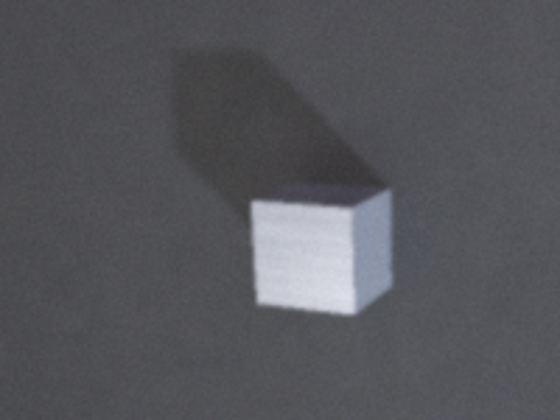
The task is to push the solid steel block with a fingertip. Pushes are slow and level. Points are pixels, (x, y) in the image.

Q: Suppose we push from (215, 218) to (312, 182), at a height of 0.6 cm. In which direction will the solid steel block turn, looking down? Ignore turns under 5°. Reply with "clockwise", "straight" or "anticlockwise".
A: clockwise

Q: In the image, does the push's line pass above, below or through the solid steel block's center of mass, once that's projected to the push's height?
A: Above it

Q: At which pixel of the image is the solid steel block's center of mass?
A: (323, 245)
